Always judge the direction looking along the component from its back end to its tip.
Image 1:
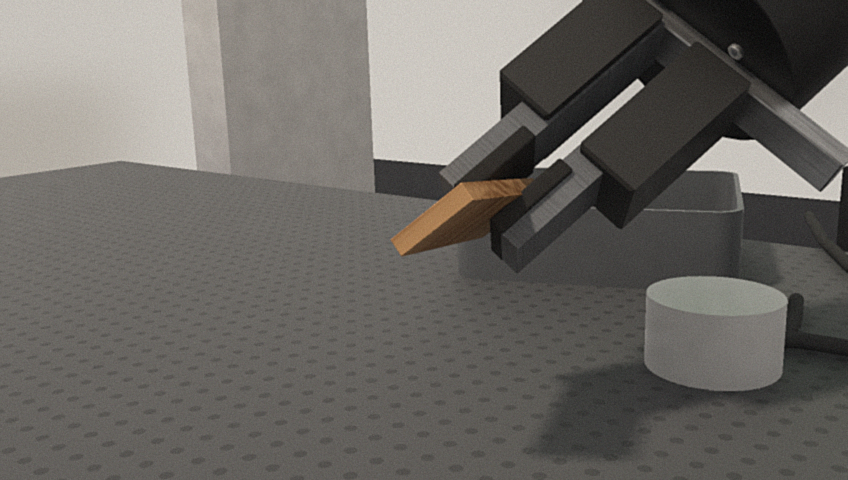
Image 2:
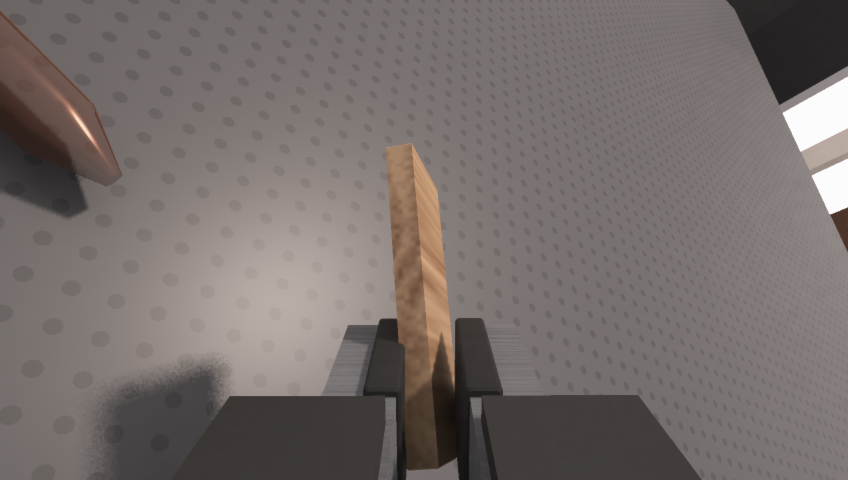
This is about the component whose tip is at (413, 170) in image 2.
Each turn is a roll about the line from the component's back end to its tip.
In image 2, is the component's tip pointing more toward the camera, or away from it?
Away

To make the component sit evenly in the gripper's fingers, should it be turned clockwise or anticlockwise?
Clockwise
